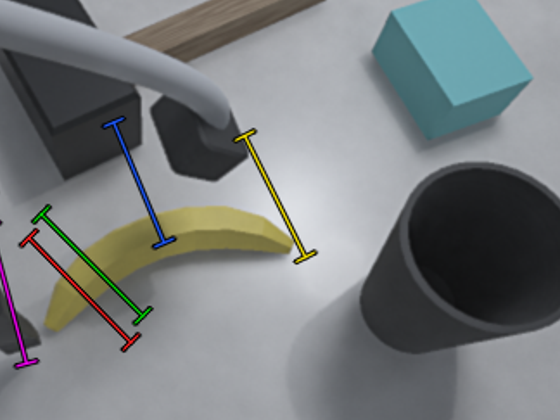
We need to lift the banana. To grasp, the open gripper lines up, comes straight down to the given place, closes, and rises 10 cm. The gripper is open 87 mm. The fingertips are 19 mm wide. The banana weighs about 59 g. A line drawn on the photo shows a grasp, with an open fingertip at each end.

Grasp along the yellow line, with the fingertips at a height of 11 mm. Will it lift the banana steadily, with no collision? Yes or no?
No
